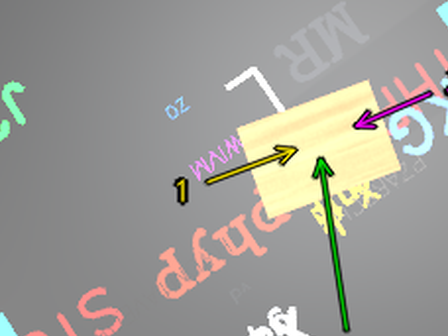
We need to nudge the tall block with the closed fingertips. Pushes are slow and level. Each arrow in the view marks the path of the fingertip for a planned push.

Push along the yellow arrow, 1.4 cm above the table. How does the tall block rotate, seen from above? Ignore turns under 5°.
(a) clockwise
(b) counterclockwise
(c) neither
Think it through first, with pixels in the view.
The push goes from [207, 182] to [294, 150].
In the view, it goes mostly right.
The center of mass is at [318, 143].
The push's line passes through the center of mass.
Pushing right, through the center of mass, slides it with almost no turn.
Answer: c
